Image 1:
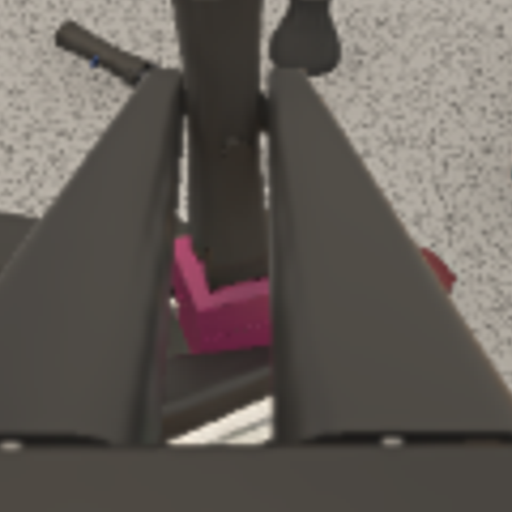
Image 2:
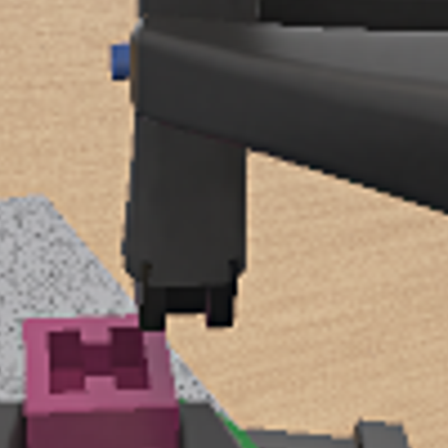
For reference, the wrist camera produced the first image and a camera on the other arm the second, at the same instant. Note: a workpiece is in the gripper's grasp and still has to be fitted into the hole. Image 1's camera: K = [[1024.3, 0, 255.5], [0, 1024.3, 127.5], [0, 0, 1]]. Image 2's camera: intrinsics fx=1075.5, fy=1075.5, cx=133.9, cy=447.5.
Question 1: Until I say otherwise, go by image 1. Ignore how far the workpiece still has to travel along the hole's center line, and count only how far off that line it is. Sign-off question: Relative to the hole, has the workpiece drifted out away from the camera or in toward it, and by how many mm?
In toward the camera, 11.3 mm
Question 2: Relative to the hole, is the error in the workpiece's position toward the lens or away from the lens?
Toward the lens
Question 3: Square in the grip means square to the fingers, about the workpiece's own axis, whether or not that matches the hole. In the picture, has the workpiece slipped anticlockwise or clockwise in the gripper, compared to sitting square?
anticlockwise
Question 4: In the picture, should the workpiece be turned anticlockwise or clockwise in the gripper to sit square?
clockwise
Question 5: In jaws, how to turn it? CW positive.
+19.1°
